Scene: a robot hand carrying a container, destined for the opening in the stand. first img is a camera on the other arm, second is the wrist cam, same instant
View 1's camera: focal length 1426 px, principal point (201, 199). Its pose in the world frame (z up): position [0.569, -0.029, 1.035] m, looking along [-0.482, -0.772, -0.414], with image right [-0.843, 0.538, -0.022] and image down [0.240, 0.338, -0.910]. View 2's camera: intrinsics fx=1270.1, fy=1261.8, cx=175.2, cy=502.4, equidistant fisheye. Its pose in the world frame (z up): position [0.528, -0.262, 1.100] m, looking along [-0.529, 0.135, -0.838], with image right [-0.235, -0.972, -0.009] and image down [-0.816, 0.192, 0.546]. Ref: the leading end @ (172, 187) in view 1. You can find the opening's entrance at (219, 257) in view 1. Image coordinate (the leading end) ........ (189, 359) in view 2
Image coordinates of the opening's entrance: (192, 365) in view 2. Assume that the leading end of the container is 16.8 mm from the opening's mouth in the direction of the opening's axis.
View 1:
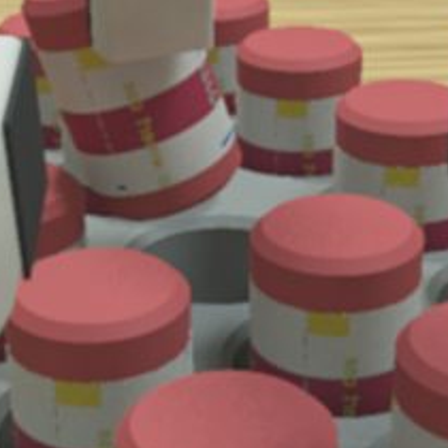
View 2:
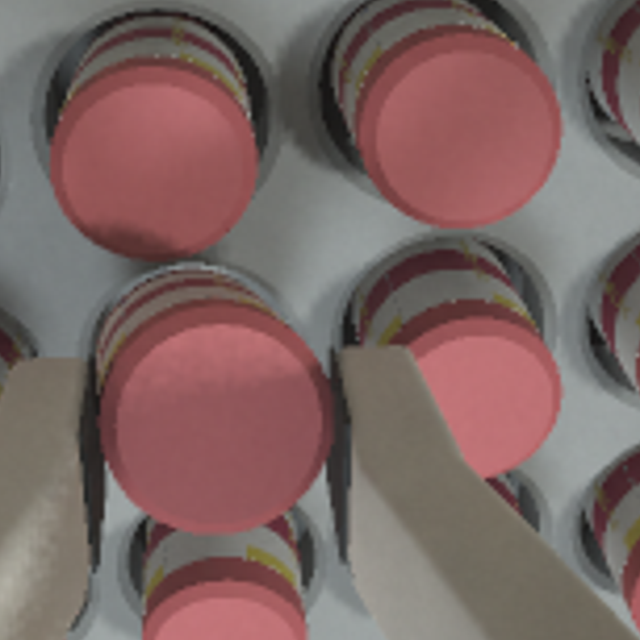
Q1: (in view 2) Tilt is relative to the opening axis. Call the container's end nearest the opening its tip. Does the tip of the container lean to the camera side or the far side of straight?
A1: It leans to the far side, by 16°.

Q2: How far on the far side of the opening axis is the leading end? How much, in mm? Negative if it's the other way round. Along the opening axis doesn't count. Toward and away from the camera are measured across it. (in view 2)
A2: -9

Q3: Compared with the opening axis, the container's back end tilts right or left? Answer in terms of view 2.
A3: Right

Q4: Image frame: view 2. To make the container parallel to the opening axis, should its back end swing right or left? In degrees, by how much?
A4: Left, 5°

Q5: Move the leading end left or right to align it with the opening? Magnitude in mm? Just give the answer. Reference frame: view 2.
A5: 0 mm

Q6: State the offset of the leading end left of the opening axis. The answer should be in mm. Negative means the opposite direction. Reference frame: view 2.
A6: 0
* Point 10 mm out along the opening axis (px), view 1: (218, 211)
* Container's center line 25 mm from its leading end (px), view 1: (128, 69)
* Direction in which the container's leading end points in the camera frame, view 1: [0.31, 0.86, 0.41]
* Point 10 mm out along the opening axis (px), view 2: (192, 392)
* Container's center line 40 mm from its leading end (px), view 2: (215, 417)
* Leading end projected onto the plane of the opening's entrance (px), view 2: (189, 314)
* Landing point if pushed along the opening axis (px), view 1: (174, 266)

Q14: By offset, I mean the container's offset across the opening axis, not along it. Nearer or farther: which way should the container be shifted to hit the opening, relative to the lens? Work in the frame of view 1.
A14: Farther

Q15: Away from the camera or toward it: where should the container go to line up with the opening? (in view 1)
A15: Away from it
